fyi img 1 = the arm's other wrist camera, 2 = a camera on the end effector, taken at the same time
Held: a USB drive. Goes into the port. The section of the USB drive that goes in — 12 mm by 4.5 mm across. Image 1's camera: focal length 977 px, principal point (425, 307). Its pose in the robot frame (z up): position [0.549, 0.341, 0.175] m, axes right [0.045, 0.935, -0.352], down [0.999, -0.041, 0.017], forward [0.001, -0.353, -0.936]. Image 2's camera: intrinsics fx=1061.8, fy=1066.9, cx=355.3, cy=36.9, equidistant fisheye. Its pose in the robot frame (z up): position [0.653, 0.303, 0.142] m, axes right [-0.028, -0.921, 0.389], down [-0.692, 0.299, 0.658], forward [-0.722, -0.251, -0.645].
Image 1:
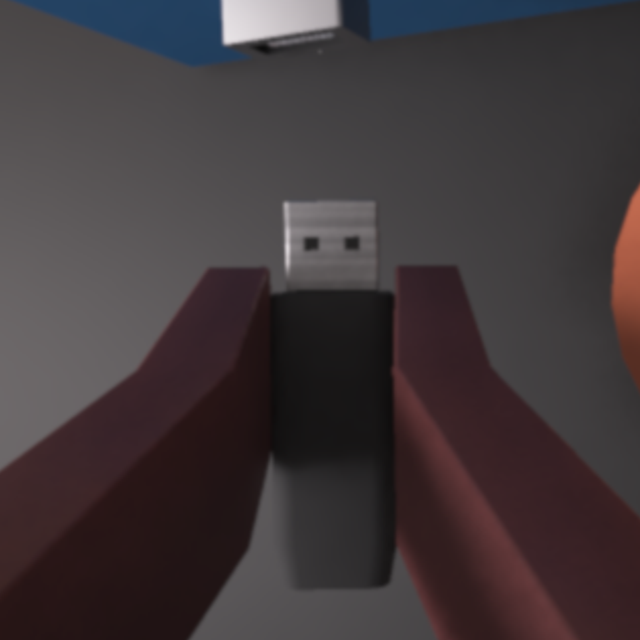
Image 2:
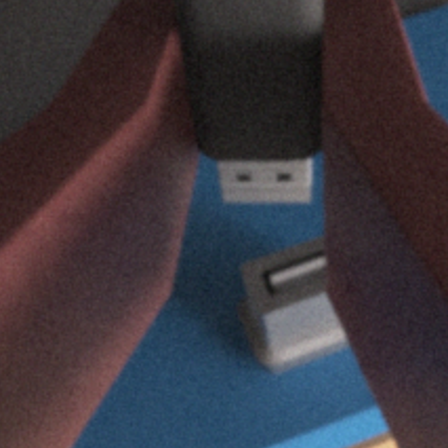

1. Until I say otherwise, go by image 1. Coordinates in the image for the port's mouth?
(298, 44)
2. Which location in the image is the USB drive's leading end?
(332, 201)
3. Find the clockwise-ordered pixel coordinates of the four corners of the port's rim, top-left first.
(247, 46), (332, 33), (348, 42), (266, 54)
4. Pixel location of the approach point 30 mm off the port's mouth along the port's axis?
(308, 270)
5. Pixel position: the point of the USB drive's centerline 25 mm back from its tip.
(334, 389)
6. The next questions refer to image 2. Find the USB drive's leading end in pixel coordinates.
(266, 189)
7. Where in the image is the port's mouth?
(302, 271)
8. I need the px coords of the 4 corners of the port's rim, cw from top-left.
(259, 272), (334, 245), (346, 270), (270, 297)
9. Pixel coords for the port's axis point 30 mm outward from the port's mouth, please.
(287, 151)
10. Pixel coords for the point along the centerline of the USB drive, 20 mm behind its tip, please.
(257, 92)
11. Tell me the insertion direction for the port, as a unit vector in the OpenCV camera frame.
[0.03, 0.69, 0.72]
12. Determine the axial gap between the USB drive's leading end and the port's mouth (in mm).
21
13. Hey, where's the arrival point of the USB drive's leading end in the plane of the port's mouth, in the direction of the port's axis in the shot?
(279, 269)
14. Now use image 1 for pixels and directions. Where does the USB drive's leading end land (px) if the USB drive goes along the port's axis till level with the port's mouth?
(325, 44)
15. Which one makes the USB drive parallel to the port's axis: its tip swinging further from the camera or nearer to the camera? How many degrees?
1° further
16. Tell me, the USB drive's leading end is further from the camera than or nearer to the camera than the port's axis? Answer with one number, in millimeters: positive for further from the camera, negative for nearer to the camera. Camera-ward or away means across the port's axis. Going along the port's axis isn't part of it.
0
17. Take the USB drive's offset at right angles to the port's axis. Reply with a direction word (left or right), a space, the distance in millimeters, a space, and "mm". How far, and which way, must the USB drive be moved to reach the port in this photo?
left 4 mm
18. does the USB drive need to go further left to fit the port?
yes
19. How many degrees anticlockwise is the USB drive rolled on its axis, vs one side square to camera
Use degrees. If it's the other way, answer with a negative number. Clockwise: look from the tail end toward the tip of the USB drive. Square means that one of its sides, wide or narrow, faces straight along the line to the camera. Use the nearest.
4
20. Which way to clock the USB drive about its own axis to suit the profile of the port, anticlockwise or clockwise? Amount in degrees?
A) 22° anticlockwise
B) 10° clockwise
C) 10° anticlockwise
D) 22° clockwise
A
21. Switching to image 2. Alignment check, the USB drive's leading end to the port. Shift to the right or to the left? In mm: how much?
3 mm right
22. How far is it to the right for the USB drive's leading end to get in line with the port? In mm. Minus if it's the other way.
3
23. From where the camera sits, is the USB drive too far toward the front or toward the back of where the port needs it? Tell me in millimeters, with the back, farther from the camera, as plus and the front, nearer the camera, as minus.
+1 mm
